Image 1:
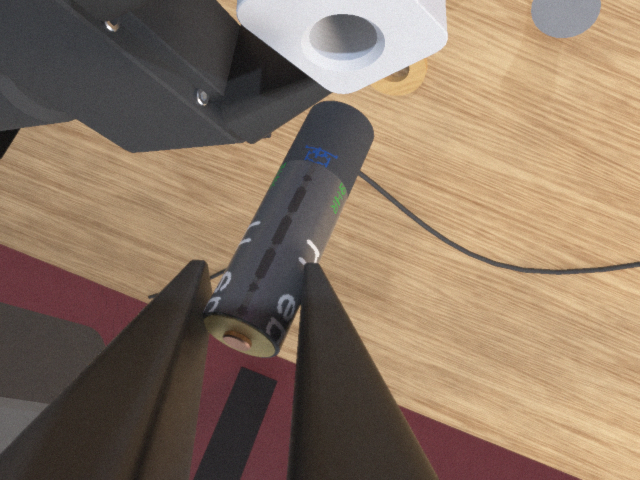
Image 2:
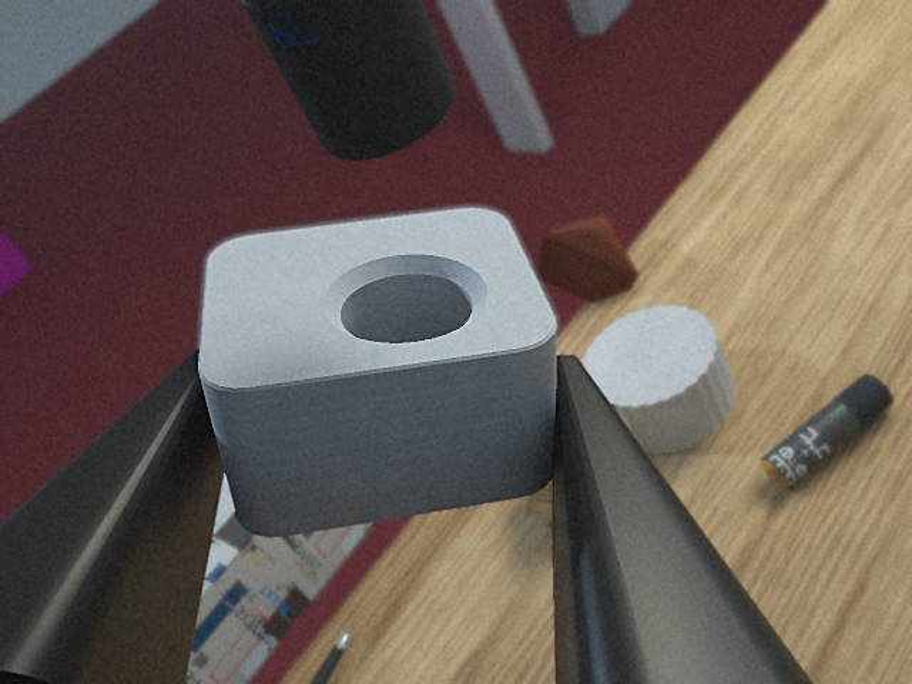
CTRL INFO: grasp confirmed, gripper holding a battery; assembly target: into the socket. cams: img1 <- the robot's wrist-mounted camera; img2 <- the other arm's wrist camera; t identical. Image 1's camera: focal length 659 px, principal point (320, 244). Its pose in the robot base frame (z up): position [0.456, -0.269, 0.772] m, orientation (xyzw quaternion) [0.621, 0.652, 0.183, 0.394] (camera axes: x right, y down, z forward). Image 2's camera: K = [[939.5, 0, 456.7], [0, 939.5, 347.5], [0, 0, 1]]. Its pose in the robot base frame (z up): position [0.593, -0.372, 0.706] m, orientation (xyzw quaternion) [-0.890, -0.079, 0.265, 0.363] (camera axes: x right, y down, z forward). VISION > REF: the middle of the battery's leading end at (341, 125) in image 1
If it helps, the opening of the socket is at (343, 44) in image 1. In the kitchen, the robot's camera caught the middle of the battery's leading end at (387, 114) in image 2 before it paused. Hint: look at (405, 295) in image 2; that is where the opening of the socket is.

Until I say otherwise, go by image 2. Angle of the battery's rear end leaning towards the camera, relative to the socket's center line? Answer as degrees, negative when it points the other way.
11.3
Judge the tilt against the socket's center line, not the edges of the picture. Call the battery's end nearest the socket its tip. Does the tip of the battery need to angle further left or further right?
Further left
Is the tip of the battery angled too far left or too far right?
Too far right
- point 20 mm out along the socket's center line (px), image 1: (341, 122)
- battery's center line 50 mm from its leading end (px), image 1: (239, 337)
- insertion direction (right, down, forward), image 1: [0.03, -0.91, 0.40]
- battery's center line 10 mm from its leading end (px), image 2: (345, 25)
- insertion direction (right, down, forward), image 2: [0.05, 0.81, 0.58]
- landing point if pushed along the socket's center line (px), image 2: (405, 295)
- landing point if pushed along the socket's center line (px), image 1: (342, 44)
